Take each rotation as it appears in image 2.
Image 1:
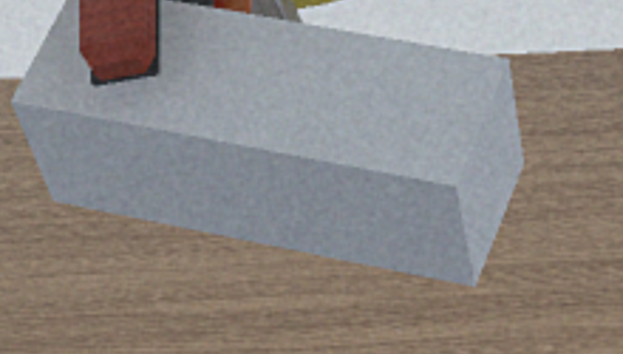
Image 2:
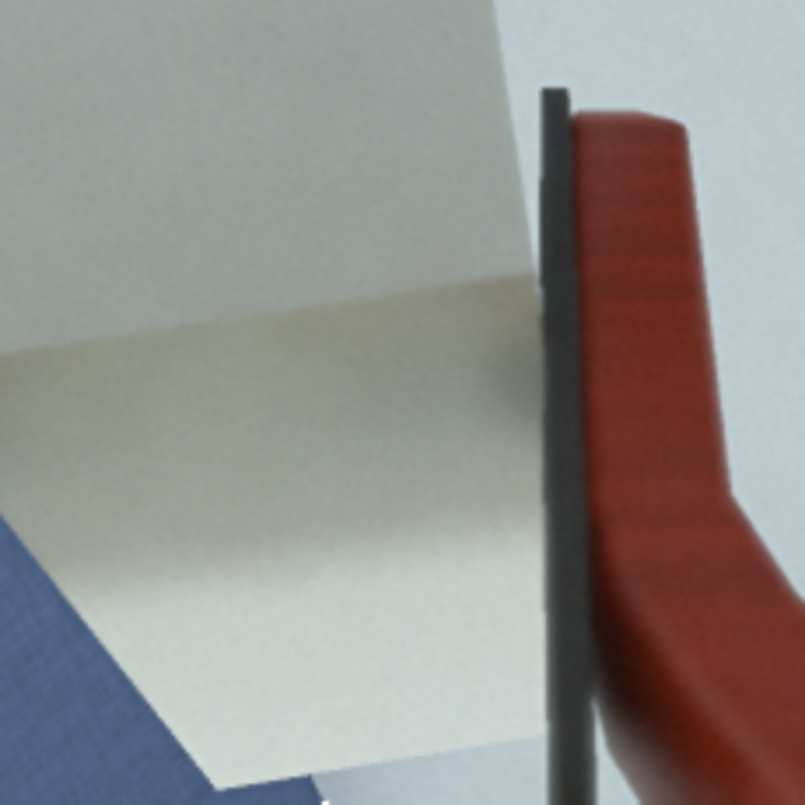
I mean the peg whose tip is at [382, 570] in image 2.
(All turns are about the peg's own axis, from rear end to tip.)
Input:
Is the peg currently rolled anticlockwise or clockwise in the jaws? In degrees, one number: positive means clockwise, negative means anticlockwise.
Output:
-8
